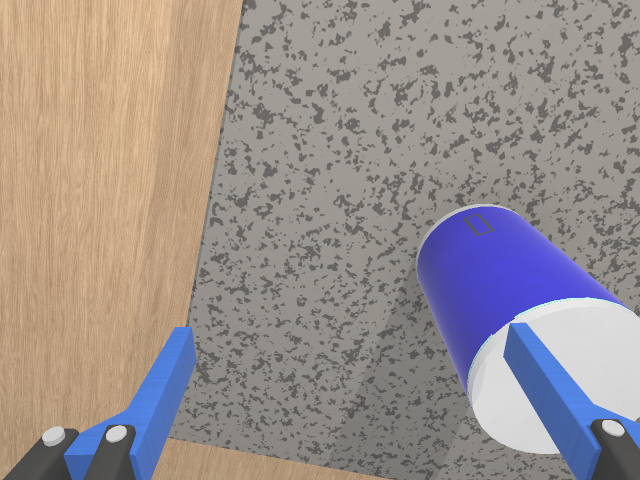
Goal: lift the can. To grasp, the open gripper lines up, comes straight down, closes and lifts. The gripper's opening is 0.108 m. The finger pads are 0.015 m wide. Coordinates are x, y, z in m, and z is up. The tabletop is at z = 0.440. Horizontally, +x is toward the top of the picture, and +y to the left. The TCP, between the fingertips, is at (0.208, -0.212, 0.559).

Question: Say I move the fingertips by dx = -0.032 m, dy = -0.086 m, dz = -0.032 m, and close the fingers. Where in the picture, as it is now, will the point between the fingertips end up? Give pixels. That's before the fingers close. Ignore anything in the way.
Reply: (538, 355)

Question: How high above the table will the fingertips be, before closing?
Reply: 0.087 m

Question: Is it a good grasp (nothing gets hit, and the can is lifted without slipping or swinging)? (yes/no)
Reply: yes
